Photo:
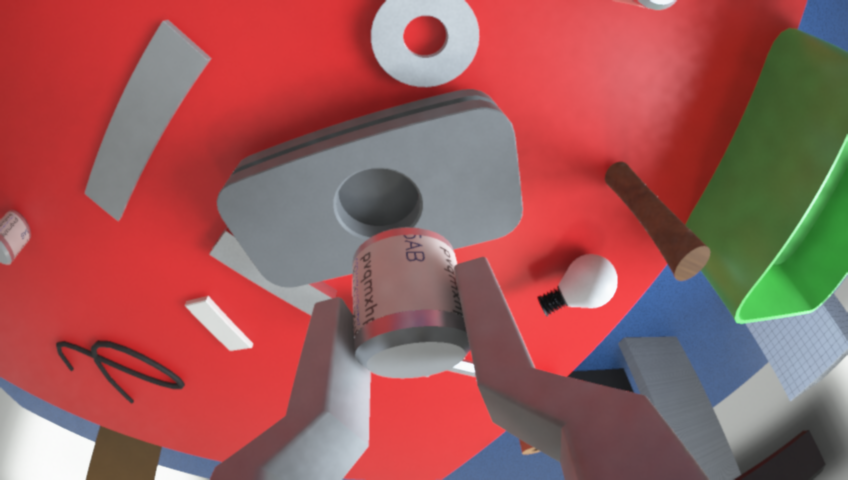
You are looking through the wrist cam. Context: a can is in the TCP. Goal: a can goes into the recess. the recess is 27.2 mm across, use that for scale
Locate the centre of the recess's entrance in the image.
x=378, y=206

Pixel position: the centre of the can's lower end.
x=402, y=255

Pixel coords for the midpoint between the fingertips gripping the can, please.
x=408, y=309

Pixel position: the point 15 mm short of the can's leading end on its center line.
x=409, y=313

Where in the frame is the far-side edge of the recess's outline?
x=379, y=239

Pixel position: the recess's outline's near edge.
x=377, y=169

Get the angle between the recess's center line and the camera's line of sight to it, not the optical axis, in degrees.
35

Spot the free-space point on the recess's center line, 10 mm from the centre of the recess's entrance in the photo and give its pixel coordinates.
x=377, y=226

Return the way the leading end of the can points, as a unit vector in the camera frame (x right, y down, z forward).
[-0.13, -0.76, 0.63]

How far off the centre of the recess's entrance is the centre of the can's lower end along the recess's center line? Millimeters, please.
34.8 mm

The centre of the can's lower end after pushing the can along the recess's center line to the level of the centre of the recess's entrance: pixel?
x=398, y=177

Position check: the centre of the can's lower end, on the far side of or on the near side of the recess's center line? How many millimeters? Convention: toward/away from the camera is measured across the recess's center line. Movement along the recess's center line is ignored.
10.7 mm to the near side

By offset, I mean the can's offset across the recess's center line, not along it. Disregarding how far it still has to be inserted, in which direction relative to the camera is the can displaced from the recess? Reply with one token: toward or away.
toward

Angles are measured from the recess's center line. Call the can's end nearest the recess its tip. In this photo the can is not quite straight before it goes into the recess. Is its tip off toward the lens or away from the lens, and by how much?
Toward the lens, 10°

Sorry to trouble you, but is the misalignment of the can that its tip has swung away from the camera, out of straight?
No

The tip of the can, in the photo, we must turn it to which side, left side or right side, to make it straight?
right

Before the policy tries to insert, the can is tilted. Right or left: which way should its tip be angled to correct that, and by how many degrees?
Right, 3 degrees
